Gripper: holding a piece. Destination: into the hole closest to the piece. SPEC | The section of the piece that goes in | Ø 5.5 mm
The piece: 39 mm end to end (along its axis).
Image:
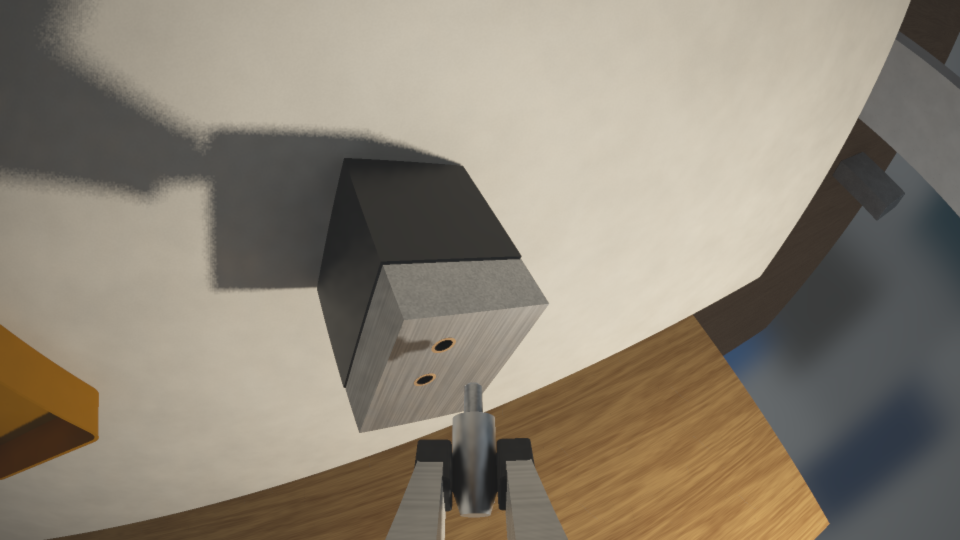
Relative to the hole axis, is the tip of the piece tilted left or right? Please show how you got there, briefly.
Tip at (473, 385)
30 mm back along its center line: (474, 482)
If it were straight, that would be at (516, 474)
The difference has a component of 40.9 px left
At about 3.66 px/mm, that's 40.9 / 3.66 = 11.2 mm
Its rear end leans asin(11.2 / 30) = 22° that way, so its tip points right
Answer: Right
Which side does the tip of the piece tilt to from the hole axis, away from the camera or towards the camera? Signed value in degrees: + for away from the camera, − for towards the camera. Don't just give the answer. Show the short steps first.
If it were straight, the piece would be seen about 69° from end-on
It's seen about 65° from end-on
Its rear end leans 69 - 65 = 4° towards the camera, so its tip points away from the camera
Answer: +4
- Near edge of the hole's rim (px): (441, 341)
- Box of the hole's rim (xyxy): [434, 339, 452, 350]
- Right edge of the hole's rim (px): (452, 341)
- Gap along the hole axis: 15.3 mm
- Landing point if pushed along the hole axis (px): (453, 344)
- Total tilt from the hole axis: 22°
